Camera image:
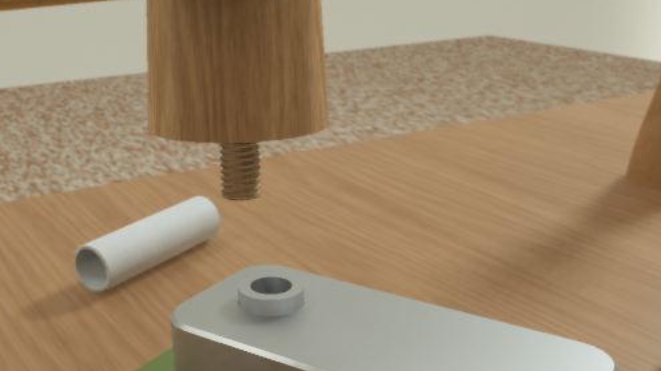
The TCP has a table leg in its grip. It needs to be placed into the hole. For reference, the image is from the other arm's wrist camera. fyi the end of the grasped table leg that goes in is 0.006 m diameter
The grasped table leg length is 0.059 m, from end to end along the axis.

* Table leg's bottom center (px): (241, 195)
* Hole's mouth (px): (271, 285)
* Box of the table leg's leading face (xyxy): [221, 190, 261, 200]
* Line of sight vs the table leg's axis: 76°
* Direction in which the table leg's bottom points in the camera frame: [0.03, 0.92, 0.39]
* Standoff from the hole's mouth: 19 mm
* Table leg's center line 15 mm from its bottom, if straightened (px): (238, 91)
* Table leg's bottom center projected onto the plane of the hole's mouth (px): (244, 311)

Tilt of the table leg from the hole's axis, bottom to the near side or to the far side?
Near side

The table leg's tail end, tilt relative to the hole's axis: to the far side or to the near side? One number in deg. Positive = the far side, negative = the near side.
+4

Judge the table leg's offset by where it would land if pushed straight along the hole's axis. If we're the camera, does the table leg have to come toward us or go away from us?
away from us

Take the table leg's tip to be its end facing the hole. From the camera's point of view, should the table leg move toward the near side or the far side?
Toward the far side.
